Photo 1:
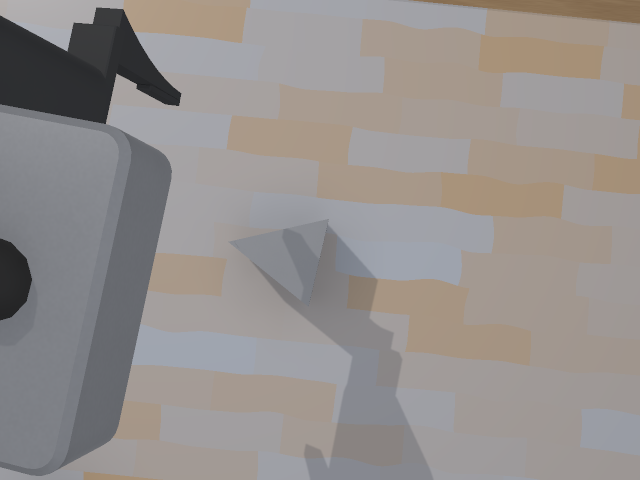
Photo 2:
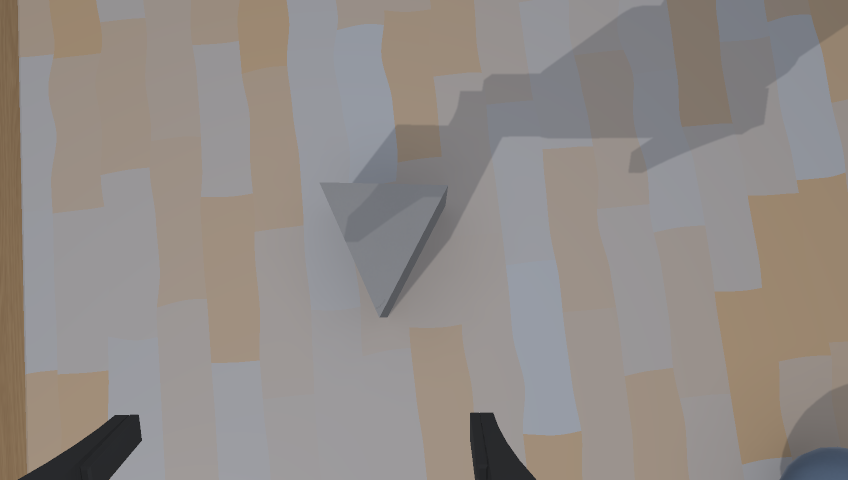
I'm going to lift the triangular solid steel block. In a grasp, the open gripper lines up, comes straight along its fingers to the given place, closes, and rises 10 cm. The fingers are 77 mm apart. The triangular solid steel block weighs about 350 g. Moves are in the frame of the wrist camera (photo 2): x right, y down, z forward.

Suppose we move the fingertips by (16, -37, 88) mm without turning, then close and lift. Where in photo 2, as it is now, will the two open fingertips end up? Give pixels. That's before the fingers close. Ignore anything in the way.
(291, 257) and (495, 255)

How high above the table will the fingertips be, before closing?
25 mm

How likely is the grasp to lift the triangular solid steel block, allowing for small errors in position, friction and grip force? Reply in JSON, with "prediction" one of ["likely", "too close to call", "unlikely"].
{"prediction": "too close to call"}

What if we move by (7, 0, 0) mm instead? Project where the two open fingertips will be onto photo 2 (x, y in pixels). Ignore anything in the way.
(171, 426) and (500, 425)

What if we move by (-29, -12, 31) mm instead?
(89, 350) and (358, 348)

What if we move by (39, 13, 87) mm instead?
(352, 390) and (557, 389)

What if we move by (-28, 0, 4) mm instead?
(35, 421) and (353, 419)

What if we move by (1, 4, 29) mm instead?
(193, 408) and (466, 407)

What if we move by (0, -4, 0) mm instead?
(141, 407) and (469, 406)

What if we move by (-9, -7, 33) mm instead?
(162, 368) and (429, 366)
